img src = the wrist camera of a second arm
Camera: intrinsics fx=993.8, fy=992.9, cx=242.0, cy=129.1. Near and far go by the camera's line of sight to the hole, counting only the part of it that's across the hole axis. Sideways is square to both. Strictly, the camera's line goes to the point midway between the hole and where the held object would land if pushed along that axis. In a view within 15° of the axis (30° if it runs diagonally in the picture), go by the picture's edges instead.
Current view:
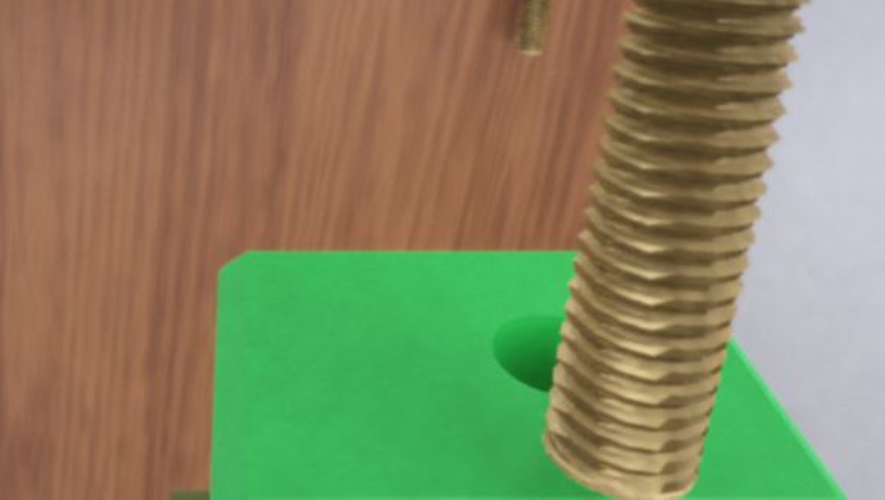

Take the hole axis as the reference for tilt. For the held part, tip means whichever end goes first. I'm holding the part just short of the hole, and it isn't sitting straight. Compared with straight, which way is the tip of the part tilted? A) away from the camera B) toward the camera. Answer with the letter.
B
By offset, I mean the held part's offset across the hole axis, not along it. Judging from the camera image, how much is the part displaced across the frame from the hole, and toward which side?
4.3 mm toward the right
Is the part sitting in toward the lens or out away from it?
in
